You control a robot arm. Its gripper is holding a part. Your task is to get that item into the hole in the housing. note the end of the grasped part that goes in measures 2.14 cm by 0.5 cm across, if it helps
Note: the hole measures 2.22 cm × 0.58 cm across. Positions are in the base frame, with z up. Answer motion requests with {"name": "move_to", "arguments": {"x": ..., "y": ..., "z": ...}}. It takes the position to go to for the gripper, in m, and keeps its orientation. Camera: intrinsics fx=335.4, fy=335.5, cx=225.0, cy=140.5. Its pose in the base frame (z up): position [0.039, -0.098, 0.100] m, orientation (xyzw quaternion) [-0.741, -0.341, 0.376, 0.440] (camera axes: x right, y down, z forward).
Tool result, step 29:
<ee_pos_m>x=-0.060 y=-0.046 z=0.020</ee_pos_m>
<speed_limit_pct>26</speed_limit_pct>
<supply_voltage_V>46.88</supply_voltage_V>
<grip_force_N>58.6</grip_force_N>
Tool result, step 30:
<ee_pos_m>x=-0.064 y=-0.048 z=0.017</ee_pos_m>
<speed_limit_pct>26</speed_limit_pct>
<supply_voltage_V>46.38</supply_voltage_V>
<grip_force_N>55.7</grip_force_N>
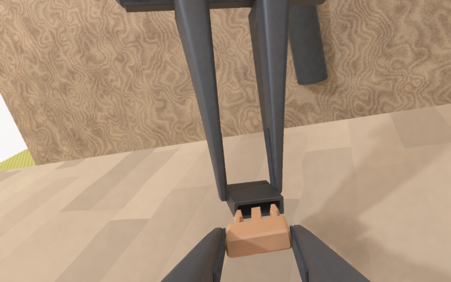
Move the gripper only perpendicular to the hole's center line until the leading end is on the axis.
{"name": "move_to", "arguments": {"x": -0.063, "y": -0.046, "z": 0.017}}
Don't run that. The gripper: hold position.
{"name": "move_to", "arguments": {"x": -0.064, "y": -0.048, "z": 0.017}}
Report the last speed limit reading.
26%
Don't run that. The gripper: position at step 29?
x=-0.060 y=-0.046 z=0.020
